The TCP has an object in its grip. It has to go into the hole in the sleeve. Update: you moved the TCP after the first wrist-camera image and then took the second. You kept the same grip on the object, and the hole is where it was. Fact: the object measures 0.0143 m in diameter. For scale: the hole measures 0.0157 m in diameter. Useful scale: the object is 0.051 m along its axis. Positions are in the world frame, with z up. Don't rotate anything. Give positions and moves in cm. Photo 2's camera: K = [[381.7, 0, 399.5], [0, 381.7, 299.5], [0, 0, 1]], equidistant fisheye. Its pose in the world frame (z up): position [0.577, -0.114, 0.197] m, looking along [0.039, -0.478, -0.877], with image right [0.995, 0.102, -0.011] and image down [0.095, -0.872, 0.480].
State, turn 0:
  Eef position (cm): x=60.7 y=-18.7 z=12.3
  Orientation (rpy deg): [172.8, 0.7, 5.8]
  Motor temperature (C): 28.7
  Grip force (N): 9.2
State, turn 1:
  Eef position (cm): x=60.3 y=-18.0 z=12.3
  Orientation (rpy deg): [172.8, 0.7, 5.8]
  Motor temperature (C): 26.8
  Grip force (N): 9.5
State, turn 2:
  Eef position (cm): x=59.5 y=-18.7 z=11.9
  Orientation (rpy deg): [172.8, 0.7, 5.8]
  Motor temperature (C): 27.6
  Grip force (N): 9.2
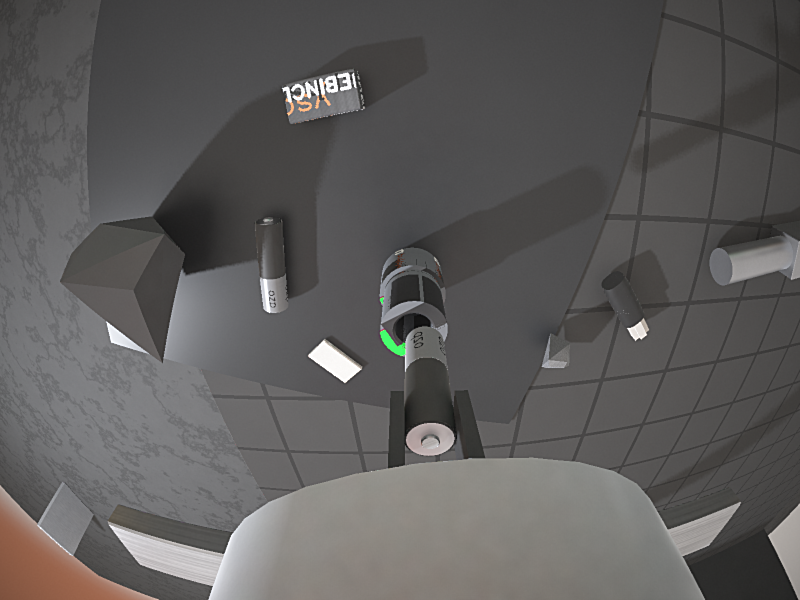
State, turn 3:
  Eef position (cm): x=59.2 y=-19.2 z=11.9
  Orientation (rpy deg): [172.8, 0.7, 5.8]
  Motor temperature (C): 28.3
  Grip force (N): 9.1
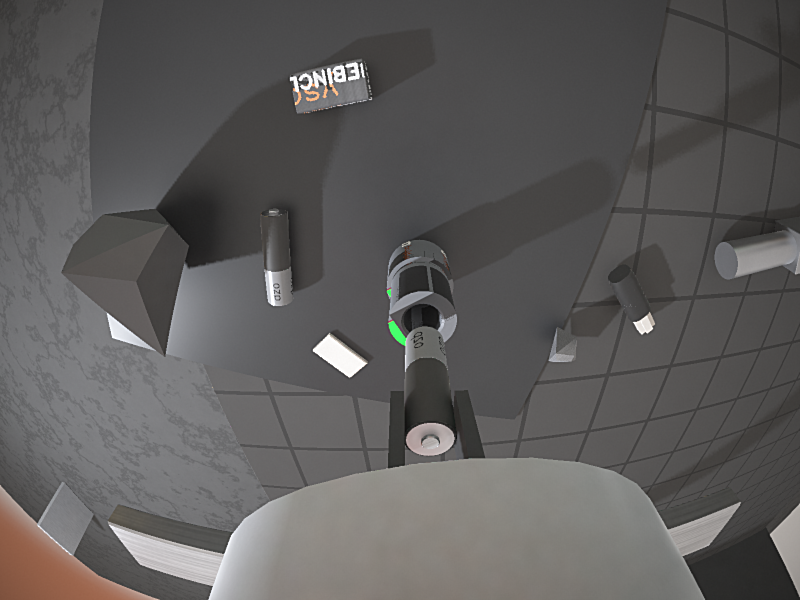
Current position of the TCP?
x=59.2 y=-19.2 z=11.9
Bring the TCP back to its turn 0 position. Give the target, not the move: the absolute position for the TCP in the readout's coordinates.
x=60.7 y=-18.7 z=12.3
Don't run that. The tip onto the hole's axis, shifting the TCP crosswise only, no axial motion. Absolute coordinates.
x=59.2 y=-19.2 z=11.9
